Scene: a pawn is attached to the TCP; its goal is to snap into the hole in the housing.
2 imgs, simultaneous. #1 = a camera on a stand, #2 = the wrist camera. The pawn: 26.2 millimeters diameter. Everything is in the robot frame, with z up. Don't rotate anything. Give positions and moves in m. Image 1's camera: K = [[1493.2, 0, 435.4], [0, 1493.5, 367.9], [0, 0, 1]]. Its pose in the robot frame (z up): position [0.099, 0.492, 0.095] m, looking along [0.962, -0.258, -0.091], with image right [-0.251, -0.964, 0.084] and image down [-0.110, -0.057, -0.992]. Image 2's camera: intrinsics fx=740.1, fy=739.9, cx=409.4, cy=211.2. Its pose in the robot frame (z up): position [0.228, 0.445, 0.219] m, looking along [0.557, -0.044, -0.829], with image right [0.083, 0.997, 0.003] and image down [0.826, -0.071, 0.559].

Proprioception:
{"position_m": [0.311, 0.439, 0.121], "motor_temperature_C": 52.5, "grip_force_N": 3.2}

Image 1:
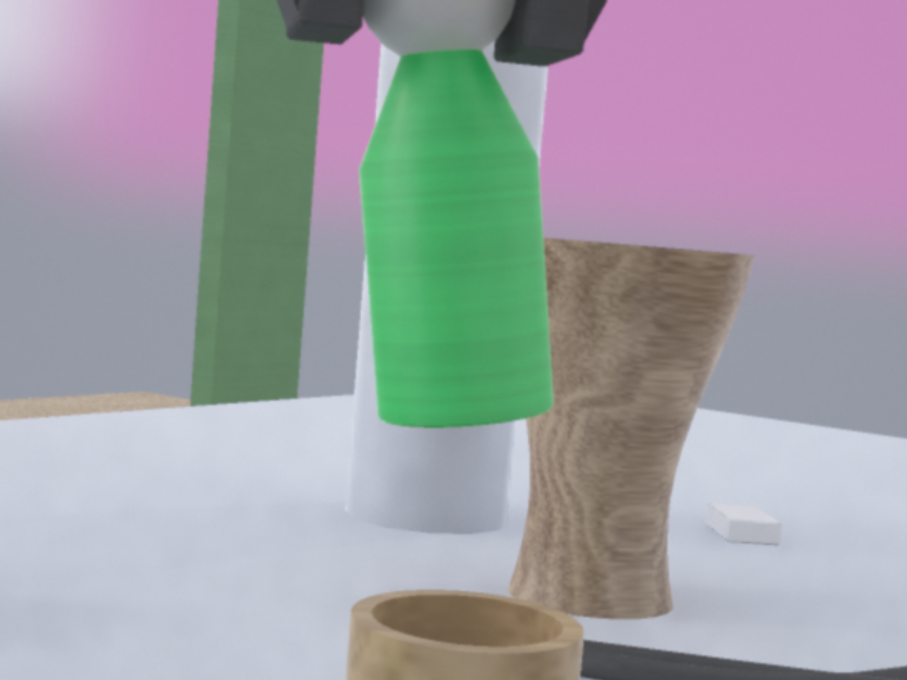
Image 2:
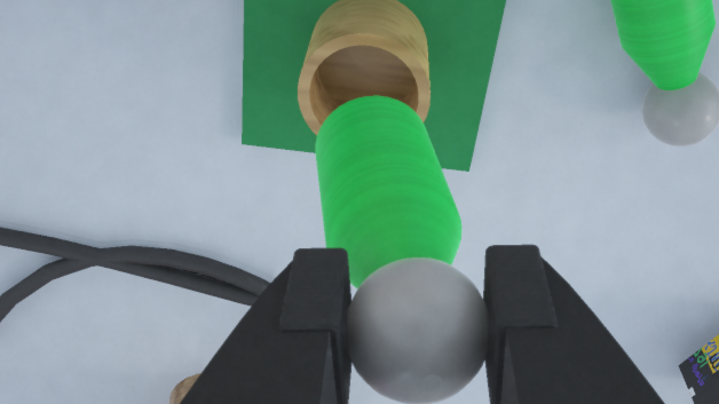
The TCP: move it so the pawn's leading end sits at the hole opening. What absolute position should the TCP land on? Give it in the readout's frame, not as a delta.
[0.313, 0.435, 0.089]
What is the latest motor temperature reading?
52.5 C
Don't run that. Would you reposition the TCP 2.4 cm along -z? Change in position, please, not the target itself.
[0.000, 0.000, -0.024]
